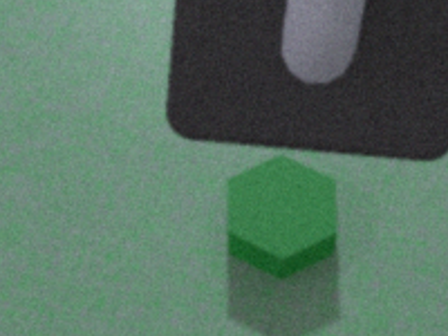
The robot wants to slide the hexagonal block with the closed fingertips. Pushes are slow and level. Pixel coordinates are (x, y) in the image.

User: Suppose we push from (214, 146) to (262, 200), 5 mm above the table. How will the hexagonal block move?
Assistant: It slides along with almost no turn.
